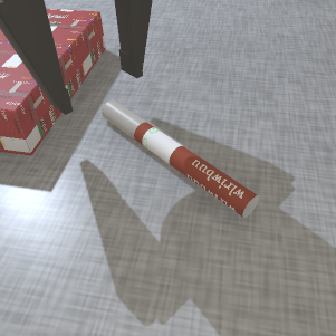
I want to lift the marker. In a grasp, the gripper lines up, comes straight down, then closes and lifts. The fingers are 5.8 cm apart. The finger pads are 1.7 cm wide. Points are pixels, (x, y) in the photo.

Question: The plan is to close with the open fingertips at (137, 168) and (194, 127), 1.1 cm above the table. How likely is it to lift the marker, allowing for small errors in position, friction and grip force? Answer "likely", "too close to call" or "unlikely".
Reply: too close to call
